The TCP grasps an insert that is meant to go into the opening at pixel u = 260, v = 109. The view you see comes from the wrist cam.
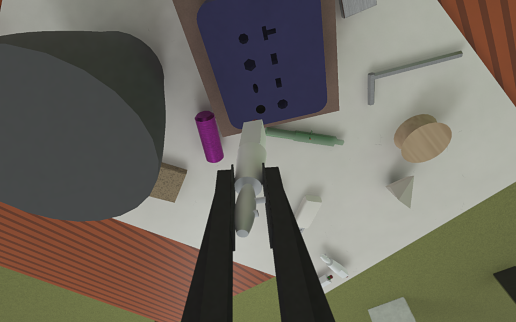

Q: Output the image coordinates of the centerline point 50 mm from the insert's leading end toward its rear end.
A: [247, 192]
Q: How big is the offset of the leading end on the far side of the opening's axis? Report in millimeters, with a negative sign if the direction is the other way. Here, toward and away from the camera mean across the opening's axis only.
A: -5.3
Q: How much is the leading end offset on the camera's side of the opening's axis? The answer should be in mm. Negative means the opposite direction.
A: +5.3
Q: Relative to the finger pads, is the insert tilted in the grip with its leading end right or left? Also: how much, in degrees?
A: right, 6.7°
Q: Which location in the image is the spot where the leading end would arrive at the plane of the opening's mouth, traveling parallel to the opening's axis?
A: [253, 102]
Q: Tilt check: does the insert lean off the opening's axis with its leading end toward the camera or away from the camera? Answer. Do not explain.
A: away
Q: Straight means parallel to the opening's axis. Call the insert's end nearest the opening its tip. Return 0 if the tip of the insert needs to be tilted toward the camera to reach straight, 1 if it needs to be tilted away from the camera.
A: 0
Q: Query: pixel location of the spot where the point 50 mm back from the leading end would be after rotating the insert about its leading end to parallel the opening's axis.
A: [264, 194]
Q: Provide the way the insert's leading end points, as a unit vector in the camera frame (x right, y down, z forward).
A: [0.05, -0.60, 0.80]
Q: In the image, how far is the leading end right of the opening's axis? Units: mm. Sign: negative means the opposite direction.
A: -3.7
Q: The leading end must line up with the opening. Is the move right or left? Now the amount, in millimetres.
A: right, 3.7 mm
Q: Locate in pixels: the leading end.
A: [255, 123]
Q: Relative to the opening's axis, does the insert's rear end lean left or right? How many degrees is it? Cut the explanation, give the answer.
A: left, 6.5°
